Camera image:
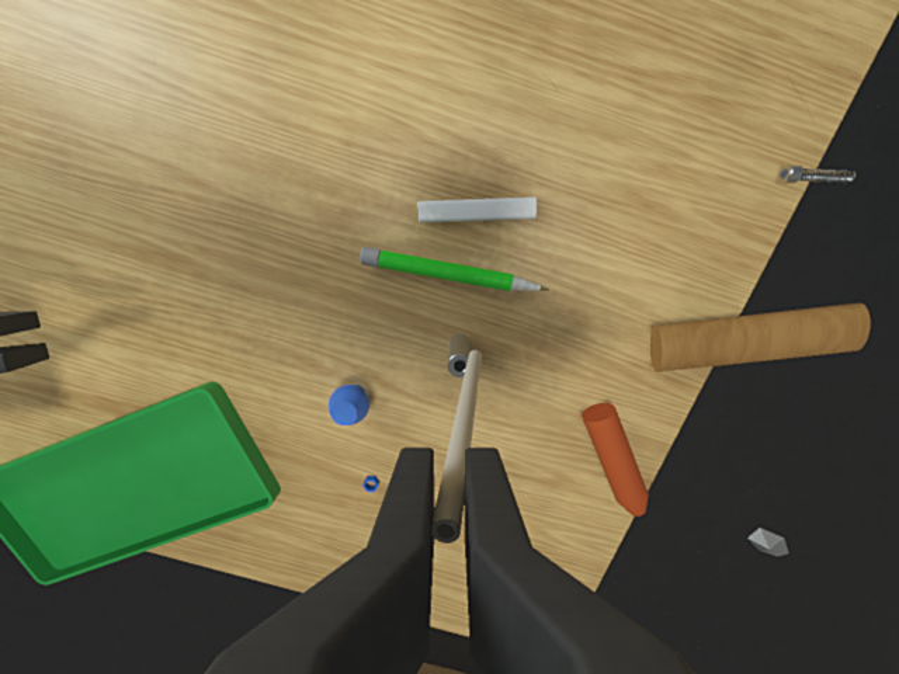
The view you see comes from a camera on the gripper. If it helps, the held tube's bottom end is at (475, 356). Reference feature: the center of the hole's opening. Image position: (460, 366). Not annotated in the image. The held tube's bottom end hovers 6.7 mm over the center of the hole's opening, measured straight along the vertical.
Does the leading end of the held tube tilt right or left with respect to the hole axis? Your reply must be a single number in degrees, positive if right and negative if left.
5.5

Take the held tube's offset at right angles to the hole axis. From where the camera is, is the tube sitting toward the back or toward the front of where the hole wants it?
front

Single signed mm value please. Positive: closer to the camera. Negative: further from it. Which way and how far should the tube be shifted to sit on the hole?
-6.9

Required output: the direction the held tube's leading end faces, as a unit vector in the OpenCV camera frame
[0.12, -0.26, 0.96]

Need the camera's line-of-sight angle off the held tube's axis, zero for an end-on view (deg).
18.1°

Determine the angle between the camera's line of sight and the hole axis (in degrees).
19.1°

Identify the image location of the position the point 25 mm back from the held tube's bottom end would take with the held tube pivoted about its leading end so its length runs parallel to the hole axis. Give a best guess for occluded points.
(477, 374)

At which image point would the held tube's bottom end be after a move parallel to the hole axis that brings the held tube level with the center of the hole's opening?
(474, 352)

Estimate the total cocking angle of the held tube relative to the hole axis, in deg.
5.5°
